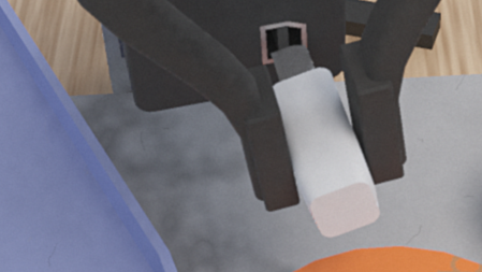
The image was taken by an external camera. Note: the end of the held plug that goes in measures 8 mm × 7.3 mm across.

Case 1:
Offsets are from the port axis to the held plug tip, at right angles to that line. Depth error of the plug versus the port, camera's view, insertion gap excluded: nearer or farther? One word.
farther
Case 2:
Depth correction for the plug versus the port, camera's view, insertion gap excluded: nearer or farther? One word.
nearer
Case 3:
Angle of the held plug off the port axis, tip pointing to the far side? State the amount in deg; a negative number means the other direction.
3
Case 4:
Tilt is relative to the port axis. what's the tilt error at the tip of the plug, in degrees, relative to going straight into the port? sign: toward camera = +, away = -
-3°
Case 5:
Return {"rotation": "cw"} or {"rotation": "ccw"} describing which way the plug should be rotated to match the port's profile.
{"rotation": "cw"}
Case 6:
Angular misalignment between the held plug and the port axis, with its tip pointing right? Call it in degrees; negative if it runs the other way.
0
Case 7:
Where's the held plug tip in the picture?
(292, 60)
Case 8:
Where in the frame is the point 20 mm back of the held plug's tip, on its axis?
(314, 121)
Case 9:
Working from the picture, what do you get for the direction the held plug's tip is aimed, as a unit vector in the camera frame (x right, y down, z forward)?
[-0.15, -0.59, 0.80]
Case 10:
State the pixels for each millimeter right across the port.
4.8
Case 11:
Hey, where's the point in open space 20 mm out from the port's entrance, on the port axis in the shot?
(306, 105)
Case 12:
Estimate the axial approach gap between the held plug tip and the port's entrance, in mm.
2
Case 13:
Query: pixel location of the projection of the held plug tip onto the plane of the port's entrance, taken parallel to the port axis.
(290, 53)
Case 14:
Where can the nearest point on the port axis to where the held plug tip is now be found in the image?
(286, 49)
